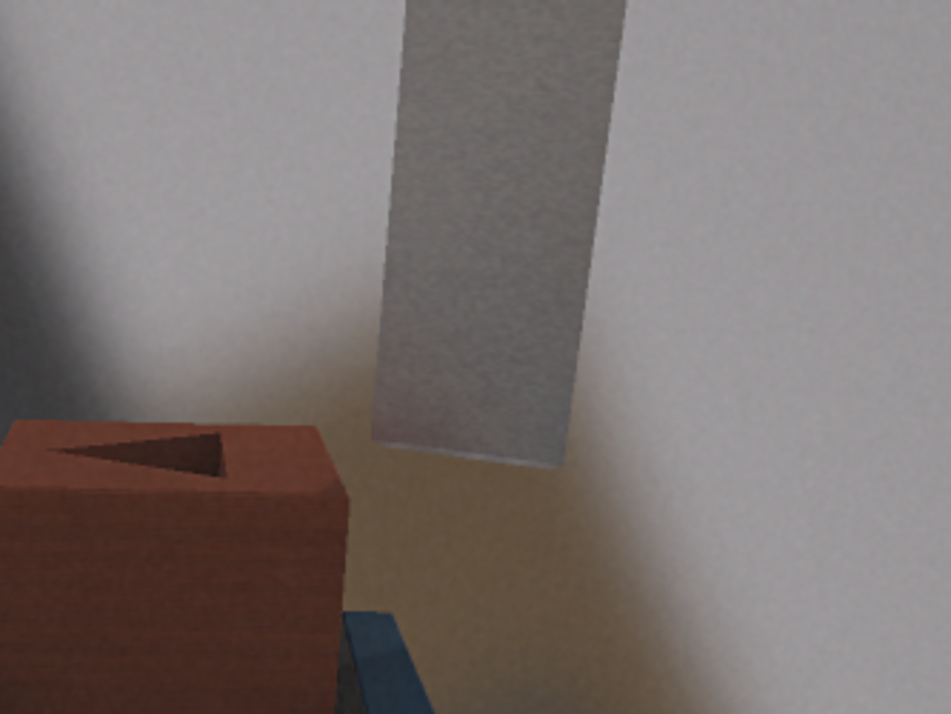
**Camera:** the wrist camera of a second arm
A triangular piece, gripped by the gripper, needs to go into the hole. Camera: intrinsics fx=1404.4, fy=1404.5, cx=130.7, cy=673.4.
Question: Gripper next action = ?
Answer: Roll the triangular piece 3° clockwise, as seen from its back end. Shift the triangular piece 31.0 mm left and 5.9 mm to the near side. Then slide it straight in.
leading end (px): (479, 447)
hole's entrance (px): (164, 453)
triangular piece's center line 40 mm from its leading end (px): (529, 6)
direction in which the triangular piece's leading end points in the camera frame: [-0.01, 0.92, 0.40]

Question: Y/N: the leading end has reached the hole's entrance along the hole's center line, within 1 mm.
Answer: yes
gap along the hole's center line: 0.7 mm
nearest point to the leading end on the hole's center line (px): (165, 445)
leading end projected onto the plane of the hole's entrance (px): (478, 454)
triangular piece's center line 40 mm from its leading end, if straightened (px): (527, 6)
